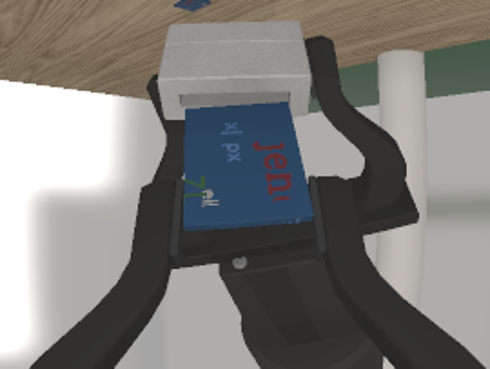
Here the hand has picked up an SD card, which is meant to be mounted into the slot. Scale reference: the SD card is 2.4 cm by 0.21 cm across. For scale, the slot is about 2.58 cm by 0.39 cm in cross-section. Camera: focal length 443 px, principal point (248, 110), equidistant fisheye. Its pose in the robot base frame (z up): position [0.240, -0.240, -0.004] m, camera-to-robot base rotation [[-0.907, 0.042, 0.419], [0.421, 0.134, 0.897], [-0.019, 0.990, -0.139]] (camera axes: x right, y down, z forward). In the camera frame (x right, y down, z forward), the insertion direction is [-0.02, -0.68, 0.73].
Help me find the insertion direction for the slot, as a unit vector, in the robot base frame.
[0.30, 0.56, -0.77]
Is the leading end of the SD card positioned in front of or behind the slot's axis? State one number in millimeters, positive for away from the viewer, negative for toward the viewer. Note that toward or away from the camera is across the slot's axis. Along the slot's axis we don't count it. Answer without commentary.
1.9
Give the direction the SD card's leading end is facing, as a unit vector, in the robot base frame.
[0.36, 0.53, -0.77]
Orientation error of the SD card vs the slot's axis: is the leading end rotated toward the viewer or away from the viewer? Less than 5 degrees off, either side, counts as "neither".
neither
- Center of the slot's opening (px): (234, 99)
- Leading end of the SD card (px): (237, 107)
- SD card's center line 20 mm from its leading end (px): (244, 174)
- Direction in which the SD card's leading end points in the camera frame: [-0.09, -0.67, 0.74]
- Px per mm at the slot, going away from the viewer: 3.3
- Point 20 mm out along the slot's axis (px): (235, 165)
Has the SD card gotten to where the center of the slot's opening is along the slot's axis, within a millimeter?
Yes
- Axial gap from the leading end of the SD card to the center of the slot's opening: 0.9 mm
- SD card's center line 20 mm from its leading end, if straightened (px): (237, 175)
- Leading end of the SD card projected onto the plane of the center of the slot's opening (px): (237, 105)
